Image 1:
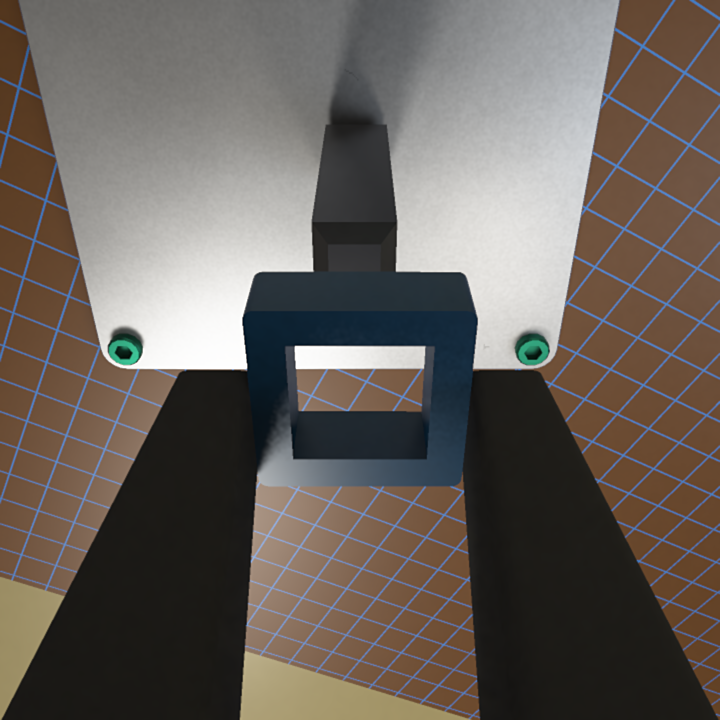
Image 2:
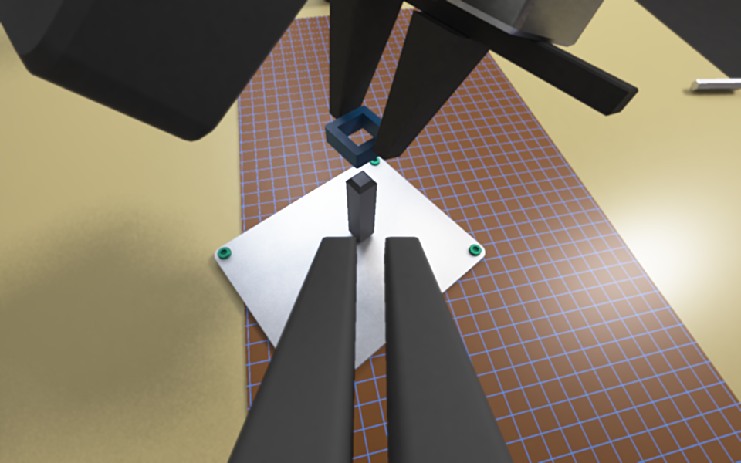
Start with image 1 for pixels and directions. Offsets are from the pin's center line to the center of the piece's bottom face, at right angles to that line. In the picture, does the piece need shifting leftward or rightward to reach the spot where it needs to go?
It needs shifting leftward.
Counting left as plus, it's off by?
-0.7 mm
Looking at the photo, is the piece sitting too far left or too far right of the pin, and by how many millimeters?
Too far right, 0.7 mm
